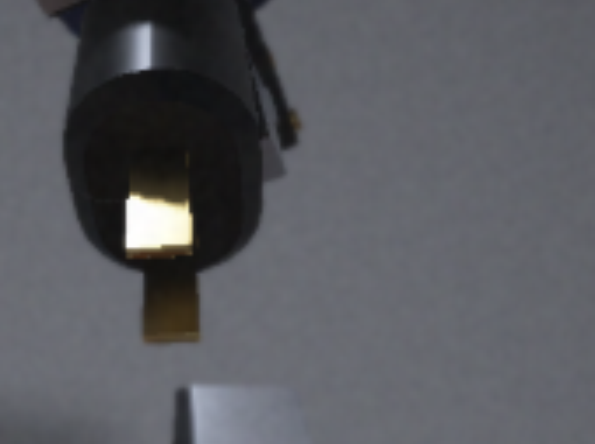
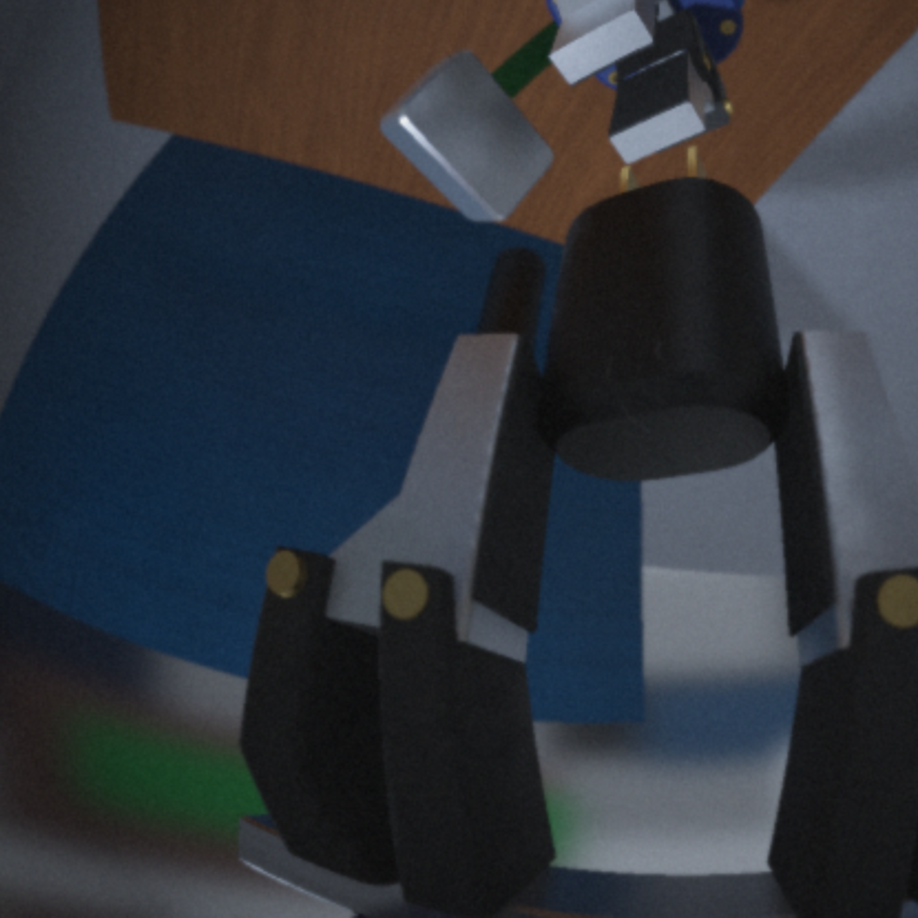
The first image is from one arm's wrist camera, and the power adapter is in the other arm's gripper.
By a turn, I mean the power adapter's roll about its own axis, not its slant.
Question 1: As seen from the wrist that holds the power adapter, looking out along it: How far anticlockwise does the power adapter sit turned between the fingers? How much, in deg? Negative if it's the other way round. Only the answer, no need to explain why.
19
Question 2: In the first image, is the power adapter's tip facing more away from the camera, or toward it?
toward
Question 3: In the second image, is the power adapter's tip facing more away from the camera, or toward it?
away
